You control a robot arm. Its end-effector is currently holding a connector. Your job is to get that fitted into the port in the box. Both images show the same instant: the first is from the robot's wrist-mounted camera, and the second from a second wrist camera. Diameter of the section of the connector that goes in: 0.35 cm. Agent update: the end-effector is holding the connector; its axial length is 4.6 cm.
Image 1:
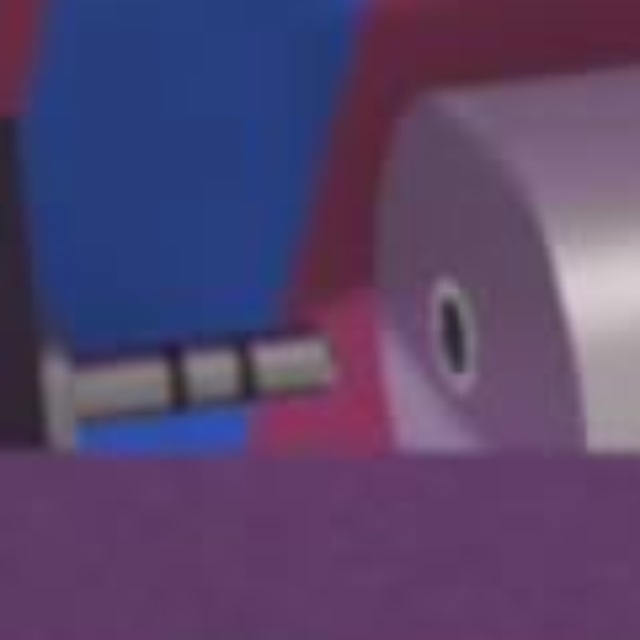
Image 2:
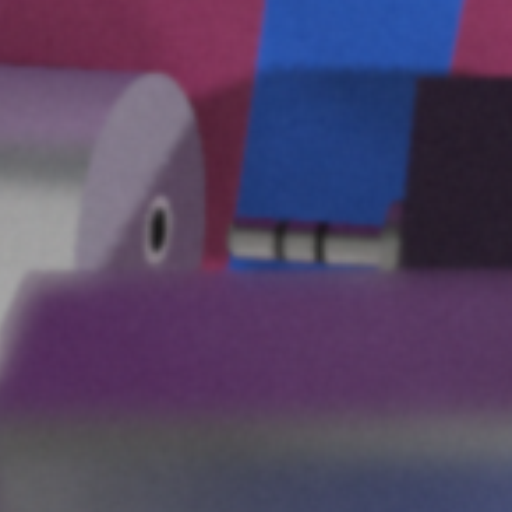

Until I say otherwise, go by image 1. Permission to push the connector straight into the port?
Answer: Yes. It's lined up and straight, so guide it straight in.
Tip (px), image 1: (327, 356)
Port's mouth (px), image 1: (453, 336)
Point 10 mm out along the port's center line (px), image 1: (264, 362)
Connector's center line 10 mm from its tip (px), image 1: (134, 382)
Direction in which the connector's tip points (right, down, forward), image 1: [0.98, -0.11, 0.15]
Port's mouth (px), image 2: (157, 230)
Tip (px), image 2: (232, 236)
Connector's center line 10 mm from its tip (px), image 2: (345, 244)
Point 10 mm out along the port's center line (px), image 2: (269, 237)
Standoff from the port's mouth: 7 mm
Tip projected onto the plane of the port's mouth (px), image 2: (156, 230)
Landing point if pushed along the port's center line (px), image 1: (454, 338)
